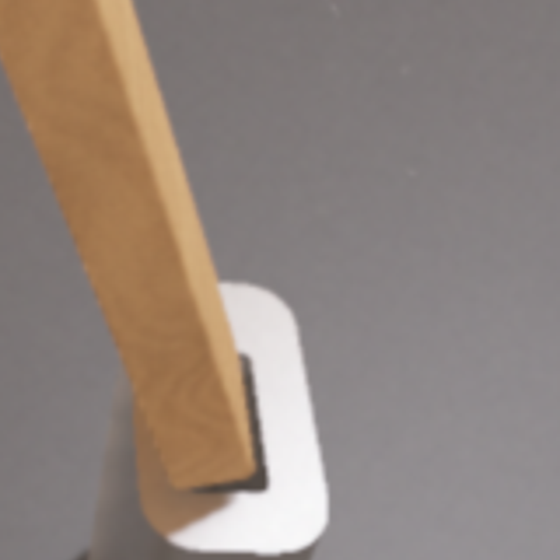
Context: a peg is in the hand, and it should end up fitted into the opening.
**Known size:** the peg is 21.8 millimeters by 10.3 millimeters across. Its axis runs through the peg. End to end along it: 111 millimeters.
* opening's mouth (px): (219, 419)
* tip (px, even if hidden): (205, 414)
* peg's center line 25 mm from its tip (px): (163, 294)
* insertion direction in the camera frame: [-0.03, 0.70, 0.71]
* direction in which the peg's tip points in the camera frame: [0.30, 0.66, 0.69]
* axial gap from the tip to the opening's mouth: 1.6 mm
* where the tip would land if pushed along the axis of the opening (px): (204, 422)
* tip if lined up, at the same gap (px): (221, 411)
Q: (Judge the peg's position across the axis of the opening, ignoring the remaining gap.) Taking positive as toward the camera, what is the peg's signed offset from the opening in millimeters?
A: +1.1 mm
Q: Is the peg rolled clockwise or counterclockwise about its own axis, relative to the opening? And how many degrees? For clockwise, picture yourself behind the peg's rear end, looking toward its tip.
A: 0.0°
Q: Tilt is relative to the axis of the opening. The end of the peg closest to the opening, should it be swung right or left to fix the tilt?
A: It should be swung left.
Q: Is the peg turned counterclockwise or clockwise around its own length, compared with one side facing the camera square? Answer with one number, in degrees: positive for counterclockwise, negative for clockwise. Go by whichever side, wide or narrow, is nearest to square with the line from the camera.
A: -10.4
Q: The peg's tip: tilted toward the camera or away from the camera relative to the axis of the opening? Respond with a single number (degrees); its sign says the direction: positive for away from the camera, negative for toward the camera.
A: 6.6
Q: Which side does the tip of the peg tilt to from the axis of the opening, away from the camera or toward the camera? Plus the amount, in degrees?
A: 6.6° away
